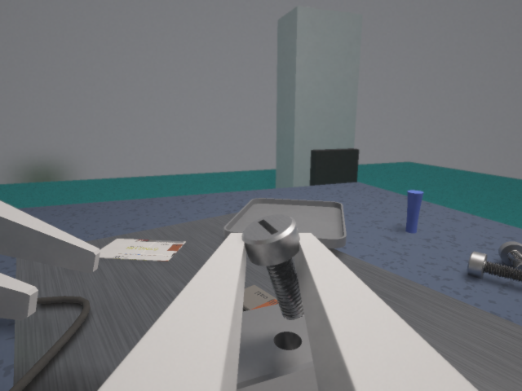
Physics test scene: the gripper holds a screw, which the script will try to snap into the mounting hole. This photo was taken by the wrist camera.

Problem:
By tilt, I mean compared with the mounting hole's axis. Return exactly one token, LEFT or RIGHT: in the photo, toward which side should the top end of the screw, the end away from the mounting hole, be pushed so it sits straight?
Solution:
RIGHT
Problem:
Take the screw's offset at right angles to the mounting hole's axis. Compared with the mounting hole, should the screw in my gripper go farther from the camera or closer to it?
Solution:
It should go closer to the camera.
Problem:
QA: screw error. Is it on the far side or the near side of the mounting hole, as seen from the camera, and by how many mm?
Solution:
Far side, 1.5 mm
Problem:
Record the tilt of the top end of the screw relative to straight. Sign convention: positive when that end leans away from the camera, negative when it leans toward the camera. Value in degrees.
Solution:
-10°
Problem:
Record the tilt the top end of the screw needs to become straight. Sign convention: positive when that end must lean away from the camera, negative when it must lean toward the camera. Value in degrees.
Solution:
10°
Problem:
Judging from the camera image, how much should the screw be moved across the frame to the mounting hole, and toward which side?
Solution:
2.7 mm toward the left
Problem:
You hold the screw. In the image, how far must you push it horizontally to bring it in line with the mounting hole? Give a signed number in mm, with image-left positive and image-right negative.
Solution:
+2.7 mm
